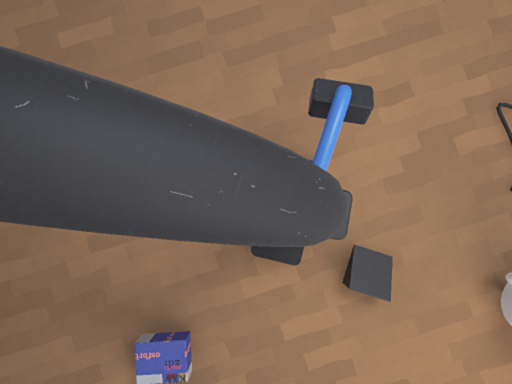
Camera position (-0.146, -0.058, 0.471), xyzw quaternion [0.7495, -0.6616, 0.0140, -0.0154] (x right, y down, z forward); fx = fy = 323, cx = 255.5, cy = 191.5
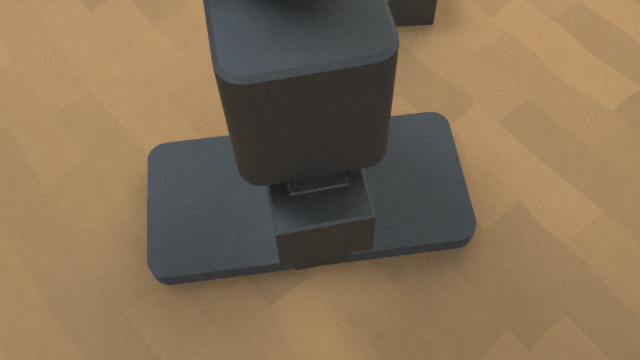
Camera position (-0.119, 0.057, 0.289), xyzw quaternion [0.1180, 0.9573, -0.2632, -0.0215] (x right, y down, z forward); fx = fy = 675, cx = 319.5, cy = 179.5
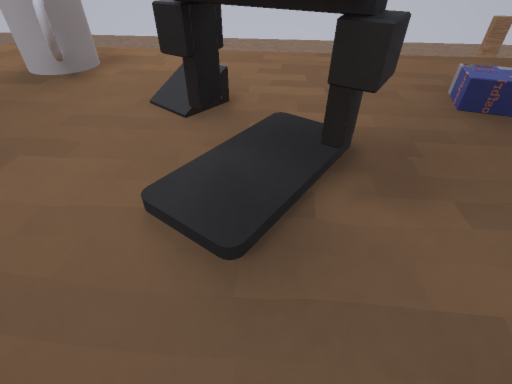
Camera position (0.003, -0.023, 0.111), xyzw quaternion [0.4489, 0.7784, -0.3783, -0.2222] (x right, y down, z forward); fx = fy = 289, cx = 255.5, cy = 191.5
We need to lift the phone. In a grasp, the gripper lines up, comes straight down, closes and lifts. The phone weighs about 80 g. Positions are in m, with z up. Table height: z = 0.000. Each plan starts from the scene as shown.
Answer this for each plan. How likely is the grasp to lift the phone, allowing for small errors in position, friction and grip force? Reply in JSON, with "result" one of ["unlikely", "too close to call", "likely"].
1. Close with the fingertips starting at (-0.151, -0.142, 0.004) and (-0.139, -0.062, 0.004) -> {"result": "likely"}
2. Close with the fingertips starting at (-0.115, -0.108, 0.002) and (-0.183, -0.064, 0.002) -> {"result": "unlikely"}
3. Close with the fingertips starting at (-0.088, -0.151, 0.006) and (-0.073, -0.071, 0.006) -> {"result": "likely"}
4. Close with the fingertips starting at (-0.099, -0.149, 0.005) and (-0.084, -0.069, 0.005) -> {"result": "likely"}
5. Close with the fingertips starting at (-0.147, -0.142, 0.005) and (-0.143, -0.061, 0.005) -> {"result": "likely"}
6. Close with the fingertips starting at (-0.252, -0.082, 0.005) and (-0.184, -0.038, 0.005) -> {"result": "unlikely"}
